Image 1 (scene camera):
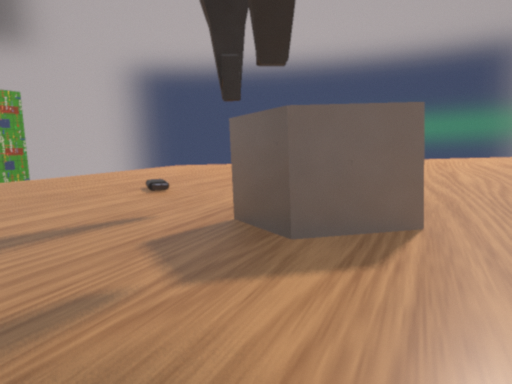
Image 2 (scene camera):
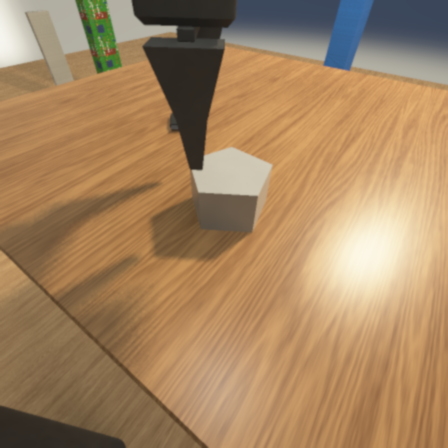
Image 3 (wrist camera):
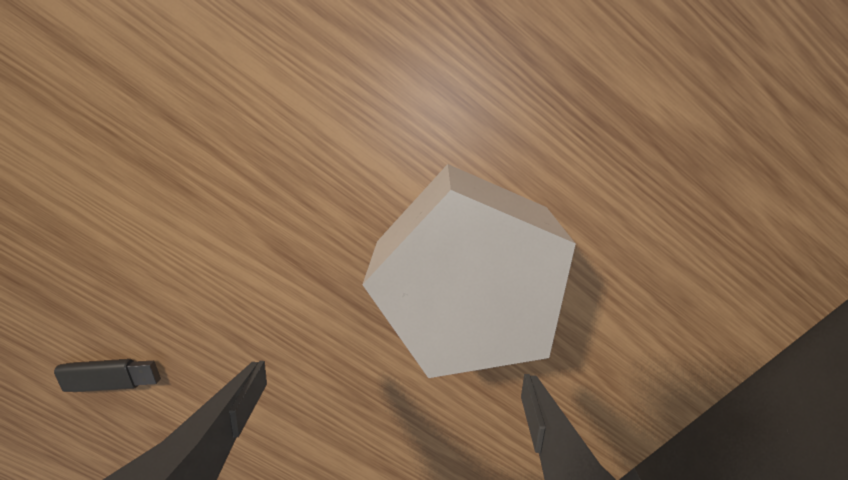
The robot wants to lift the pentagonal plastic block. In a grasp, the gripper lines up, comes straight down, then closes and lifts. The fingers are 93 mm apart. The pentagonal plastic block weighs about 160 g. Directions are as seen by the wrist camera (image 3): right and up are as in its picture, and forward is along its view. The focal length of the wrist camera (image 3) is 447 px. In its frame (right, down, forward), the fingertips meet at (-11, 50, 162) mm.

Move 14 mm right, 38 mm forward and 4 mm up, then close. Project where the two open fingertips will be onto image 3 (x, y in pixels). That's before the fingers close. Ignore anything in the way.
(327, 338) and (534, 349)

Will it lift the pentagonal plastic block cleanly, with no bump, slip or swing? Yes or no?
No

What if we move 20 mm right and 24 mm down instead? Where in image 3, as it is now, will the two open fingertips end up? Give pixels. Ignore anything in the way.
(320, 437) and (576, 450)

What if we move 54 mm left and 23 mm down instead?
(119, 434) and (374, 447)

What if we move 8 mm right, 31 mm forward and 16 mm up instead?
(310, 313) and (525, 323)
